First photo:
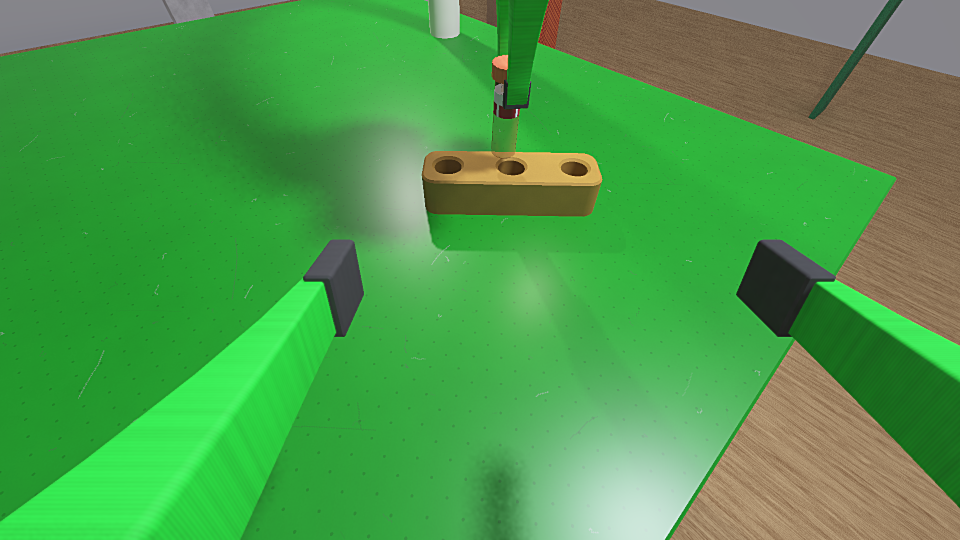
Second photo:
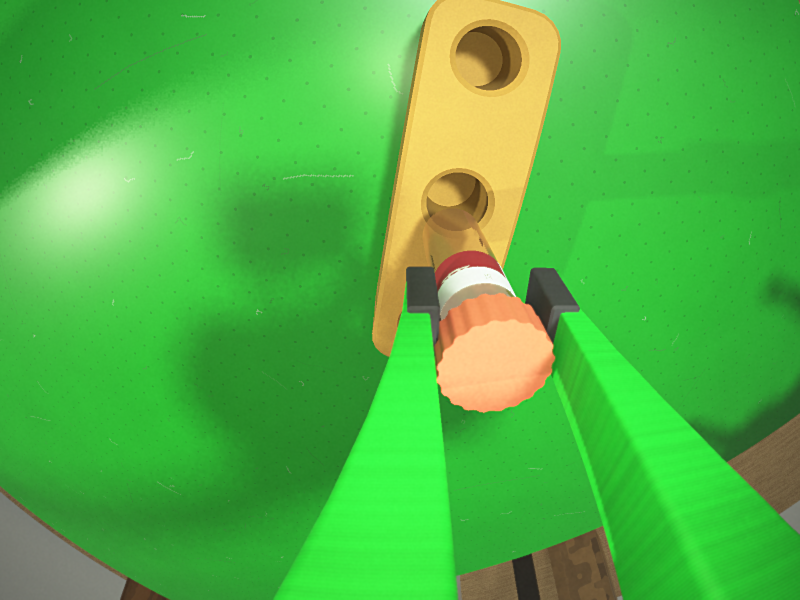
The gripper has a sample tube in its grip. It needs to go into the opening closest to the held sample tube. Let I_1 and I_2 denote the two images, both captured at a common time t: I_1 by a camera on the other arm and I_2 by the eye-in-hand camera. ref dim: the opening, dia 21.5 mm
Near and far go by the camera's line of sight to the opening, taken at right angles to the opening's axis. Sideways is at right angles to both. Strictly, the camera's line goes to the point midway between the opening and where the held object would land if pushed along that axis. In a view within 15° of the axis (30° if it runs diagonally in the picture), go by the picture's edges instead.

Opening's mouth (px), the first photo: (511, 165)
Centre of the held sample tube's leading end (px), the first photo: (503, 152)
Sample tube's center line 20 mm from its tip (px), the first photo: (505, 128)
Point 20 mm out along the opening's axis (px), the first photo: (513, 143)
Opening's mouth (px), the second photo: (458, 204)
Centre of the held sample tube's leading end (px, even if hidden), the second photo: (450, 234)
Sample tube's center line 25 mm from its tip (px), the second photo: (463, 270)
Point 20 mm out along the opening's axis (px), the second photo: (466, 225)
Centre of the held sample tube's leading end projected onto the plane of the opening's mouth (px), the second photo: (447, 222)
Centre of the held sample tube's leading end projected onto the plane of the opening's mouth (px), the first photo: (502, 164)

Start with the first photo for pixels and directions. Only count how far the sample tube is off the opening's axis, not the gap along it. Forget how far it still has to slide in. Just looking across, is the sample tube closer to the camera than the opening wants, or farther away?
farther away

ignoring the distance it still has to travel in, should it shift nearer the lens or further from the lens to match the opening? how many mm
nearer the lens, 1.5 mm

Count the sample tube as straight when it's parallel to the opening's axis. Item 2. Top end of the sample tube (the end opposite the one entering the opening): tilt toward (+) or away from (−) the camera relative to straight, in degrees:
2°

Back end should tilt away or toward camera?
away

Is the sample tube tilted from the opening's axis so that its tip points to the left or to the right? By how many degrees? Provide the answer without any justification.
0 degrees

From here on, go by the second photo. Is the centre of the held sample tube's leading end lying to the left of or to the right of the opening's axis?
Left

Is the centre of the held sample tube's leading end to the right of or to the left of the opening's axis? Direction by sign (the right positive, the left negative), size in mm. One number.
-5.5
